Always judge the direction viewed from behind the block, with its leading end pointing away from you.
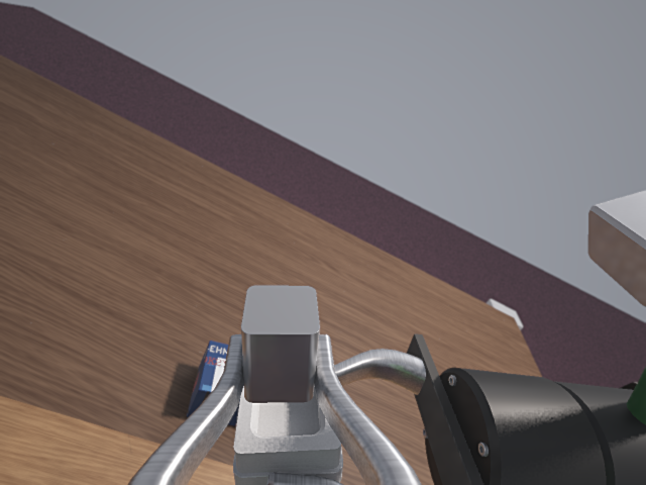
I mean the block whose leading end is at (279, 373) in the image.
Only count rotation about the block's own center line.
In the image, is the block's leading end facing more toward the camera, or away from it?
away
